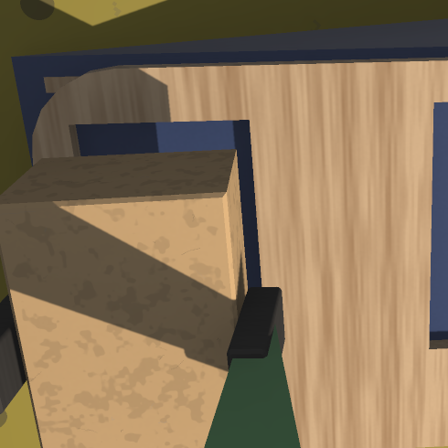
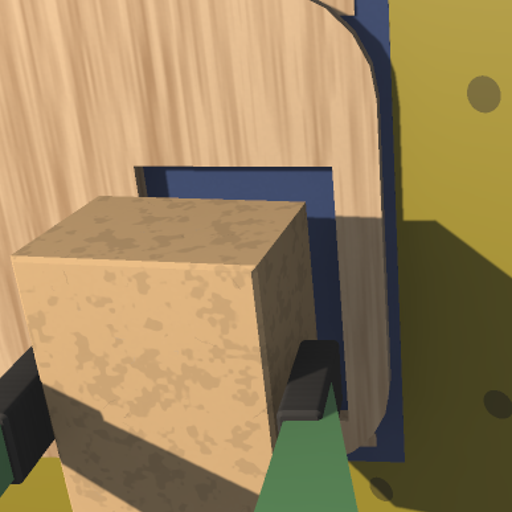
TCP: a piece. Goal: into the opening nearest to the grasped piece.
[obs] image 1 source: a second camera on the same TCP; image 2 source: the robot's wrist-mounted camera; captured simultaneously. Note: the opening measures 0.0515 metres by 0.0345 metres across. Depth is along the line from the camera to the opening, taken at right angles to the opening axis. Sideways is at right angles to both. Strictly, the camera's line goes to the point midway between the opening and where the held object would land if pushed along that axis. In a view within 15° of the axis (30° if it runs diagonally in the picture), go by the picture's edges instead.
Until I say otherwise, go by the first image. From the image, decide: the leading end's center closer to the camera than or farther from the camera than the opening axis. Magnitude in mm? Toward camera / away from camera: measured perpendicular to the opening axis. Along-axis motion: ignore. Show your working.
The first image: leading end at (157, 280), opening at (174, 243)
The second image: leading end at (221, 338), opening at (247, 301)
Let g be the gap along the axis, d the offset away from the first image's camera, and s the offset to the right in the first image
s ≈ 0.3 mm
In the first image it looks 7.4 mm out along the axis: 0.47 g + 0.88 d = 7.4
In the second image it looks 7.3 mm out along the axis: 0.54 g - 0.84 d + 0.06 s = 7.3
Solving: g = 14.5 mm, d = 0.7 mm
Answer: 0.7 mm farther
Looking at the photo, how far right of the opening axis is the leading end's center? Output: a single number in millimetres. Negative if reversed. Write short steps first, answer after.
Leading end at (157, 280), opening at (174, 243)
Gap along the axis ≈ 14.6 mm
Pushed straight in, it lands at (174, 246)
Its miss has a component of 1.7 px right
Scale that way ≈ 4.96 px/mm
Offset = 1.7 / 4.96 = 0.3 mm
Answer: 0.3
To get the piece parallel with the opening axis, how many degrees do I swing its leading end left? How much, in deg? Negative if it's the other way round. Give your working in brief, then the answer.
Leading end at (157, 280)
20 mm back along its center line: (135, 339)
If it were straight, that would be at (127, 341)
The difference has a component of 6.3 px right
At about 6.46 px/mm, that's 6.3 / 6.46 = 1.0 mm
Its tail end leans asin(1.0 / 20) = 3° that way, so its leading end points left
Answer: -3
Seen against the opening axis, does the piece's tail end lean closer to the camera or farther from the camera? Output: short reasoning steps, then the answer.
Leading end at (157, 280)
20 mm back along its center line: (135, 339)
If it were straight, that would be at (127, 341)
The difference has a component of 4.7 px closer to the camera
At about 5.42 px/mm, that's 4.7 / 5.42 = 0.9 mm
Its tail end leans asin(0.9 / 20) = 3° that way, so its leading end points farther from the camera
Answer: closer
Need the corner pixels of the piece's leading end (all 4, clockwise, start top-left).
(47, 160), (233, 151), (252, 384), (89, 397)
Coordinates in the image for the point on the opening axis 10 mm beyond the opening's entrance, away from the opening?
(162, 265)
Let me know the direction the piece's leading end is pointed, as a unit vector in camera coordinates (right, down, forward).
[-0.11, -0.32, 0.94]
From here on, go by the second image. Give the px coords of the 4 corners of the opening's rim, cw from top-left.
(133, 166), (332, 166), (348, 421), (174, 416)
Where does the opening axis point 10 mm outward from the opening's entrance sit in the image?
(230, 328)
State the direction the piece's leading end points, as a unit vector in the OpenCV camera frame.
[0.12, -0.37, 0.92]
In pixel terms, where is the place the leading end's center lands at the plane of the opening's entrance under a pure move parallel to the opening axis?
(247, 297)
